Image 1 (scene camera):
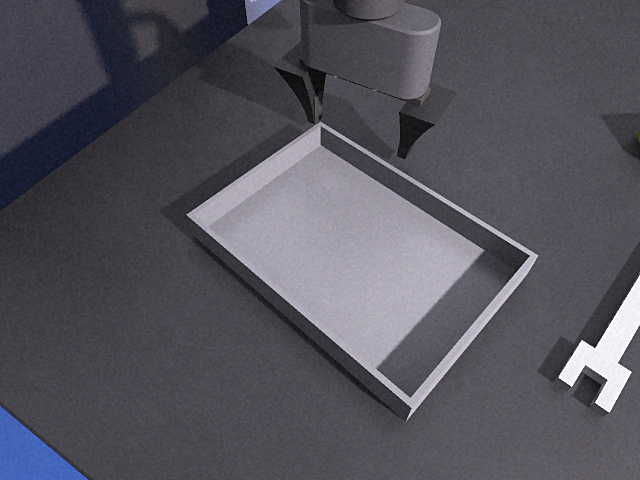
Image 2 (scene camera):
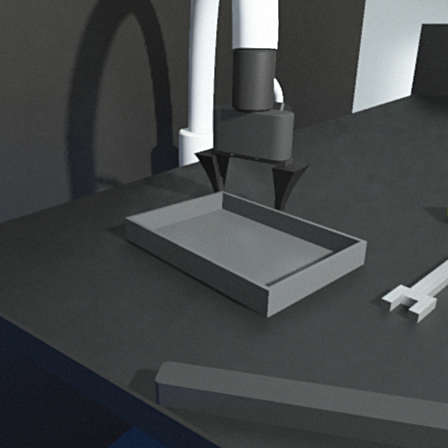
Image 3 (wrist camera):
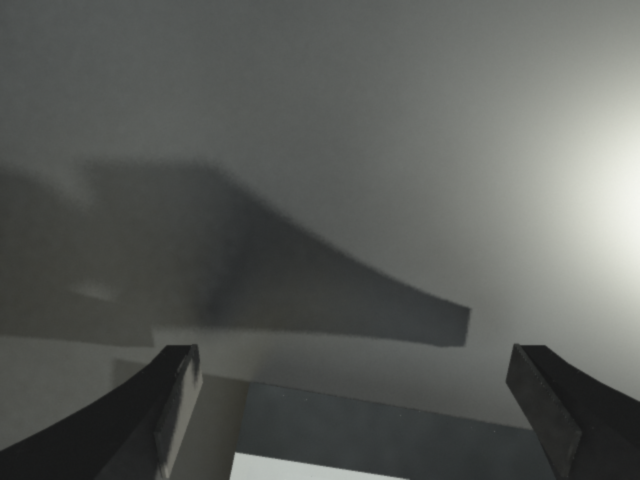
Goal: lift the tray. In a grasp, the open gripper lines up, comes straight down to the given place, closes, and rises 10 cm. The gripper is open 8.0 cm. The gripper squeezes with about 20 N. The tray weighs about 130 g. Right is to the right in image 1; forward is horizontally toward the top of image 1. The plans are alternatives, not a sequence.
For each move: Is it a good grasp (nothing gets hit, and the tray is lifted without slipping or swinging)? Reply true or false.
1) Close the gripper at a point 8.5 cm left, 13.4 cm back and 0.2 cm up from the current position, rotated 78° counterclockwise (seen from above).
true
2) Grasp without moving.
false
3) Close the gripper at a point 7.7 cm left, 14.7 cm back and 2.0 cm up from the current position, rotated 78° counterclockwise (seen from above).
false
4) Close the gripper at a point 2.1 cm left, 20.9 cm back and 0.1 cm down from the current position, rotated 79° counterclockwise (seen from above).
true
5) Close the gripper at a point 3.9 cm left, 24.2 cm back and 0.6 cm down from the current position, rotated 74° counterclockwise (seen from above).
false
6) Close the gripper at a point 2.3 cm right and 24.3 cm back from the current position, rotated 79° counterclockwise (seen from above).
false
